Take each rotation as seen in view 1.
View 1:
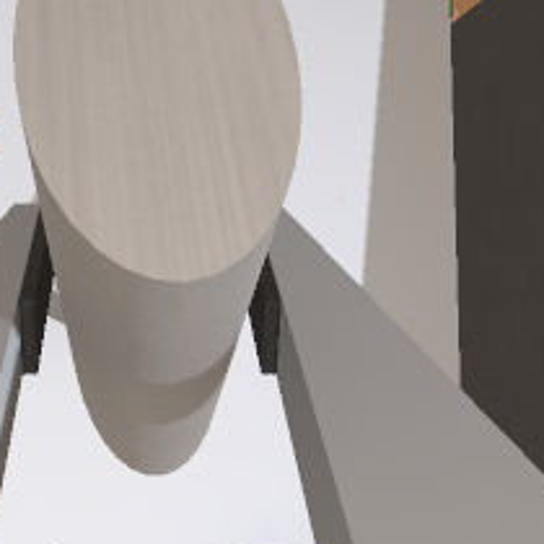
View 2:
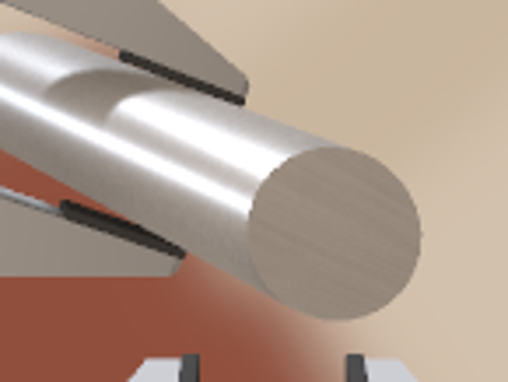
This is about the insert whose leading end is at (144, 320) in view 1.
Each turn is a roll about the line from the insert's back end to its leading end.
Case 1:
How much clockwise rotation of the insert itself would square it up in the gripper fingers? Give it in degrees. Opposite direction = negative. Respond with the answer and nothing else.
5
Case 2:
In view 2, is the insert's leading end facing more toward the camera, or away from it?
Toward
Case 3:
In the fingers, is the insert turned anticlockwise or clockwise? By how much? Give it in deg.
Anticlockwise, 5 degrees
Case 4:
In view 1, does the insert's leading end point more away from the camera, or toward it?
Away
